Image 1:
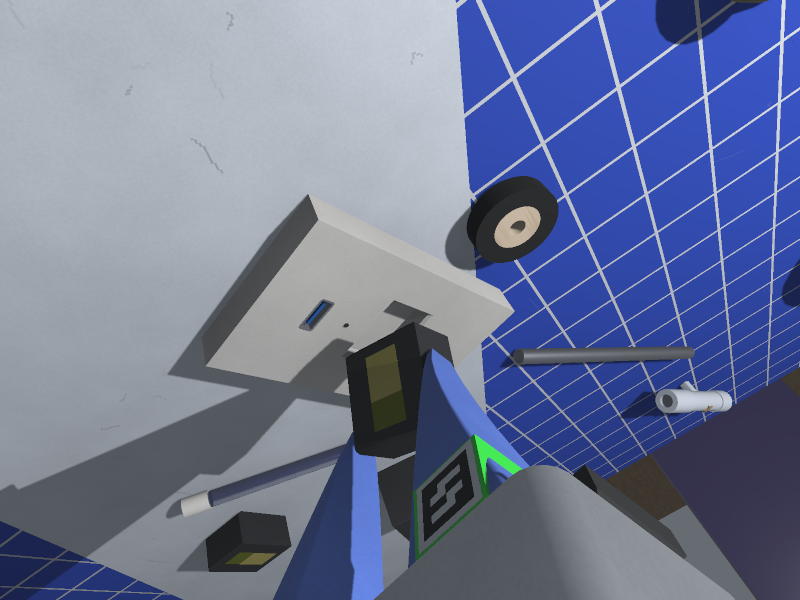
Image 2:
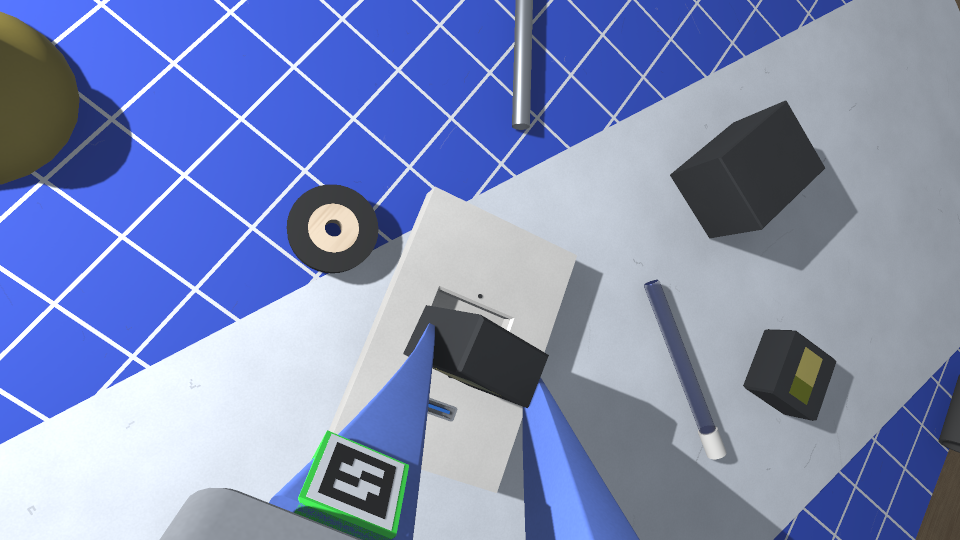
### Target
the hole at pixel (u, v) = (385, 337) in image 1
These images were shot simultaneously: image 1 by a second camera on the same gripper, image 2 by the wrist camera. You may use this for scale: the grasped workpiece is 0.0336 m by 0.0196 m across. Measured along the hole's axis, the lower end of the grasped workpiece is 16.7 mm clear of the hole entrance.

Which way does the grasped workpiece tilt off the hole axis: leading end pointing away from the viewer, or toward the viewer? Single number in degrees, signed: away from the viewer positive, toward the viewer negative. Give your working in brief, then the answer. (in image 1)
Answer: If it were straight, the grasped workpiece would be seen about 54° from end-on
It's seen about 65° from end-on
Its back end leans 65 - 54 = 11° away from the viewer, so its leading end points toward the viewer
Answer: -11

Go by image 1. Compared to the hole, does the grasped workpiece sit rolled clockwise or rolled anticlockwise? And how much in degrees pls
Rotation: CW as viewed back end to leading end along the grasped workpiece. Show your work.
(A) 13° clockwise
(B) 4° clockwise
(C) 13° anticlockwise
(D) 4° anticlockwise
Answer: Across its leading end, its midline runs from (365, 360) to (428, 328)
Matched to the hole, that would run from (367, 360) to (426, 327)
So it's rolled about 4° clockwise
Answer: B

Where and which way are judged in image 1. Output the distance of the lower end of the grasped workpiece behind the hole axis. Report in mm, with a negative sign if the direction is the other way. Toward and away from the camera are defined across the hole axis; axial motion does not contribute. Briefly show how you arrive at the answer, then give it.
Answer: Image 1: leading end at (395, 344), hole at (385, 337)
Image 2: leading end at (447, 346), hole at (468, 327)
Let g be the gap along the axis, d the offset away from image 1's camera, and s the offset to the right in image 1
s ≈ 2.4 mm
In image 1 it looks 3.9 mm out along the axis: 0.8 g + 0.61 d = 3.9
In image 2 it looks 8.2 mm across the axis (down is positive): -0.65 d - 0.76 s = 8.2
Solving: g = 16.6 mm, d = -15.4 mm
Answer: -15.4

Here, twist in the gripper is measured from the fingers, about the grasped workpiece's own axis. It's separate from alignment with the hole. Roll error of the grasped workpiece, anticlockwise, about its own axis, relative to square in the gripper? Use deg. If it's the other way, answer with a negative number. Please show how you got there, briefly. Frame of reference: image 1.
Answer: Across its leading end, its midline runs from (365, 360) to (428, 328)
Square in the fingers, that would run from (365, 360) to (428, 328)
So it's rolled about 0°
Answer: 0

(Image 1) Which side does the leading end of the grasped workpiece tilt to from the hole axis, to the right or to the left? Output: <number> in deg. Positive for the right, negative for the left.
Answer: 13

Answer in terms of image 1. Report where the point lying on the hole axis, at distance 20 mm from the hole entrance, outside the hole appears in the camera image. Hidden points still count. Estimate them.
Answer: (402, 375)

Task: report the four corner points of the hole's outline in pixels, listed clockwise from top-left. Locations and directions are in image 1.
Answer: (394, 302), (429, 316), (378, 368), (342, 358)

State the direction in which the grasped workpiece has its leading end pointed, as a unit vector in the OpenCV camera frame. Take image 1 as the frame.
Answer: [-0.15, -0.86, 0.50]

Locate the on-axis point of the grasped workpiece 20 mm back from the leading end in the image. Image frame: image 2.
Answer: (477, 355)

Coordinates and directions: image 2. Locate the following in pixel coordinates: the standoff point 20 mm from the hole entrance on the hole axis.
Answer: (484, 328)

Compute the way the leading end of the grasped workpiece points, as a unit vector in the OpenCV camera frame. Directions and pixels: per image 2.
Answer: [-0.58, -0.02, 0.81]

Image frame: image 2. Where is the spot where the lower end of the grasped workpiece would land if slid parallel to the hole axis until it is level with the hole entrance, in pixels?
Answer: (435, 343)

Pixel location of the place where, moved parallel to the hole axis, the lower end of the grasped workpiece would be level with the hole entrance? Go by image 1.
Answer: (381, 313)

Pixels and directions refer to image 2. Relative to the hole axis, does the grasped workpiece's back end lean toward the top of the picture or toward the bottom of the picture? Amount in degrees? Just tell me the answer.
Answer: 2° down

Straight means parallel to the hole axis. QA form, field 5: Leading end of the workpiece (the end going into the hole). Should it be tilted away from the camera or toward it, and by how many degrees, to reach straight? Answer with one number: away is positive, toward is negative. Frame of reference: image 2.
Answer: 17°

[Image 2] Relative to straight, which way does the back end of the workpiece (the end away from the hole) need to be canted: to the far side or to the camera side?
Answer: Camera side
